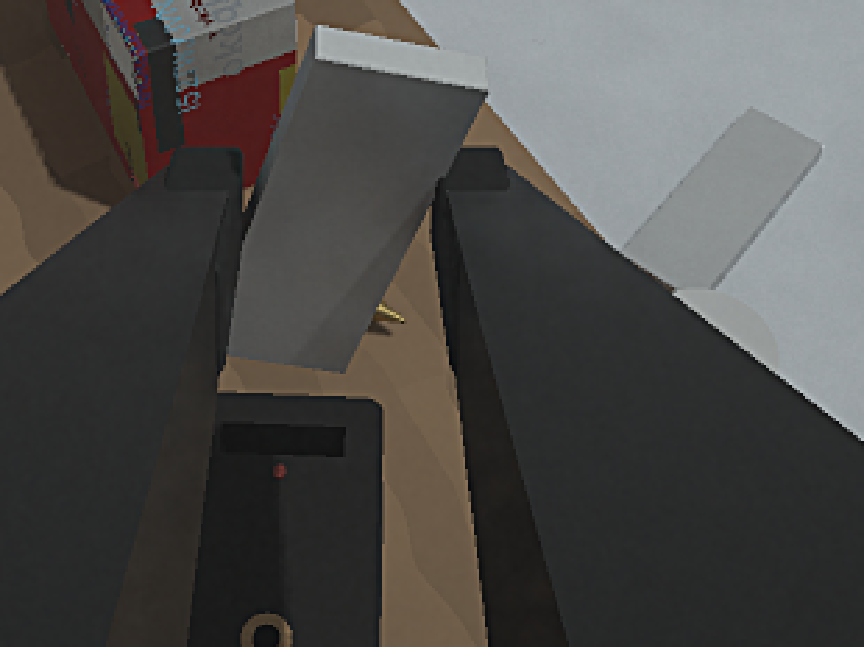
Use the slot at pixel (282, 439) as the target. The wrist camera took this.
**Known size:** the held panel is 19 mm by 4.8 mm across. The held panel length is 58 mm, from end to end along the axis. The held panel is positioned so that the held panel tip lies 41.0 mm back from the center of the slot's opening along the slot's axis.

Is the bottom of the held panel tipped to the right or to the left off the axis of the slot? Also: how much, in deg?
Left, 15 degrees

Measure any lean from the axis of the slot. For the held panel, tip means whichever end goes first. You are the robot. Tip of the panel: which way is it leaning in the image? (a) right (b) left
b

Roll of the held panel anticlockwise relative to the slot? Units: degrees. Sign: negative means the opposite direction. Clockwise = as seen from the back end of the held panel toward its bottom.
+2

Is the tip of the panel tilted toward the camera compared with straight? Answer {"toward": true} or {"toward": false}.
{"toward": false}

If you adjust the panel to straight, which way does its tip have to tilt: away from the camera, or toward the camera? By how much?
Toward the camera, 4 degrees

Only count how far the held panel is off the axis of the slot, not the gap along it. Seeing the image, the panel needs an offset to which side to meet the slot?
The right

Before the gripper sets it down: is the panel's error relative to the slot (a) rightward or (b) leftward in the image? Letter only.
b

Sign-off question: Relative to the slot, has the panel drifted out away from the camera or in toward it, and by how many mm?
In toward the camera, 11.5 mm

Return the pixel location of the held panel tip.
x=273, y=347

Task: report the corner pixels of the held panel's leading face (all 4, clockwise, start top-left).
x=203, y=319, x=343, y=341, x=343, y=374, x=200, y=352

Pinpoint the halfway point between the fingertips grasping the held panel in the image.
x=337, y=192

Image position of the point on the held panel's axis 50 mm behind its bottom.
x=381, y=104

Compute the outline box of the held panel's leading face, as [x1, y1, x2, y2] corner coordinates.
[200, 319, 343, 374]

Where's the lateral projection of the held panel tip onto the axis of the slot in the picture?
x=275, y=273

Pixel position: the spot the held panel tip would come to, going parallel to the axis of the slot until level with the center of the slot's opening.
x=281, y=511

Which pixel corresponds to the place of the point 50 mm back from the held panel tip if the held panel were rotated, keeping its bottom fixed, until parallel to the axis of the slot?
x=261, y=76
